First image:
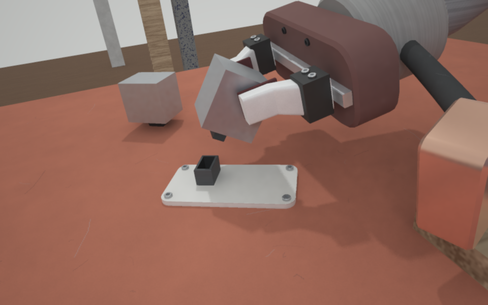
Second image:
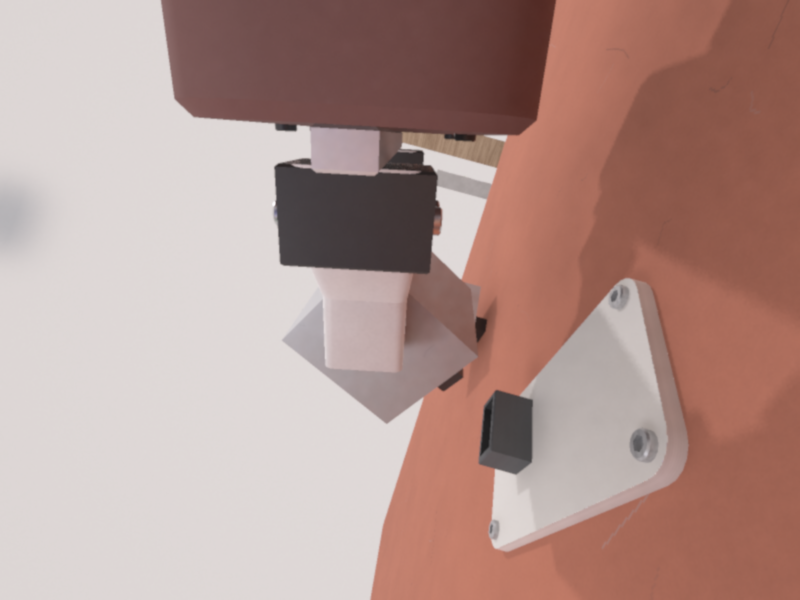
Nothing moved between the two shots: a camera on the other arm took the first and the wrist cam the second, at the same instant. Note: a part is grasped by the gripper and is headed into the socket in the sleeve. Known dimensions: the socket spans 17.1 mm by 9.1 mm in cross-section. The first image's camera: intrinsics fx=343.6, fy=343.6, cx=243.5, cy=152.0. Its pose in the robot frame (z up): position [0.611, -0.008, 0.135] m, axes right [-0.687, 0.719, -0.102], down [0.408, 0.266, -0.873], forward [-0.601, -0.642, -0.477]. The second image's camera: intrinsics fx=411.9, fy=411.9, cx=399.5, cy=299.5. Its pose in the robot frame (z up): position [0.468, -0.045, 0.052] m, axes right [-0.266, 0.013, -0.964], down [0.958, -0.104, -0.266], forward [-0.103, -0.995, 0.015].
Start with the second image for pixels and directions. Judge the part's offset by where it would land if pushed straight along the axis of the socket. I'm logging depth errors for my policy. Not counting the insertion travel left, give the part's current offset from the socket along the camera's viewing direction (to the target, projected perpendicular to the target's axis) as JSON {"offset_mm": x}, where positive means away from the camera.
{"offset_mm": 1.5}
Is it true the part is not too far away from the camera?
No
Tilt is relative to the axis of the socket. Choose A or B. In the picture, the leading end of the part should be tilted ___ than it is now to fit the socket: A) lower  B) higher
B
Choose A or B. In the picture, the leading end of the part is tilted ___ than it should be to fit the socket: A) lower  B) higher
A
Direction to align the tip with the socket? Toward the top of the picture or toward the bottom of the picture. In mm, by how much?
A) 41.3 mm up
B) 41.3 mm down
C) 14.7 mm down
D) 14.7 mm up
C
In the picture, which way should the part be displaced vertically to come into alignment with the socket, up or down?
Down
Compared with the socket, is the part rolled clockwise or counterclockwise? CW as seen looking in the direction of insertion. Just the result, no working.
counterclockwise
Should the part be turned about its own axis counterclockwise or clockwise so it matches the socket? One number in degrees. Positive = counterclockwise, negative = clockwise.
-23
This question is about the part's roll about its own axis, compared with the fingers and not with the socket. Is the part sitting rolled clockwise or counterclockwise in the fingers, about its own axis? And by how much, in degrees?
clockwise, 7°
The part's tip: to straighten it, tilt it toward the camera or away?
Toward, by 21°.
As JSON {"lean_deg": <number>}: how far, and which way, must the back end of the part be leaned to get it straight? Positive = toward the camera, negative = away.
{"lean_deg": -21}
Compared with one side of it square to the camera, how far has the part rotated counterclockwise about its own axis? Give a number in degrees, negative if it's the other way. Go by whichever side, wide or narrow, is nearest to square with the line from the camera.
-26
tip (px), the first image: (216, 135)
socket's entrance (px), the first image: (206, 162)
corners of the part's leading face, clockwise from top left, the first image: (209, 129), (219, 132), (223, 141), (212, 138)
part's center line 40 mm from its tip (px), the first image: (238, 84)
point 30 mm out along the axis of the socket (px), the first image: (199, 123)
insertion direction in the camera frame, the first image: [0.10, 0.87, 0.48]
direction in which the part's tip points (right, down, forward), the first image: [-0.41, 0.84, 0.36]
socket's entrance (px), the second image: (486, 426)
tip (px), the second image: (453, 369)
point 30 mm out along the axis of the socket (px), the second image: (397, 401)
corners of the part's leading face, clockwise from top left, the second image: (444, 362), (462, 349), (463, 377), (444, 391)
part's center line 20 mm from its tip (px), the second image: (410, 331)
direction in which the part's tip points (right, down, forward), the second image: [0.72, 0.65, 0.24]
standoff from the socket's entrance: 14.5 mm
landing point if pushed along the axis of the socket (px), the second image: (495, 381)
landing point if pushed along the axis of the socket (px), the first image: (218, 152)
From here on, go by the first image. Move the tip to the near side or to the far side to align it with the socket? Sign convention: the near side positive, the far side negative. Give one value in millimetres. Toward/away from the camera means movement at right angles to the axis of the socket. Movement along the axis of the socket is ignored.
10.9
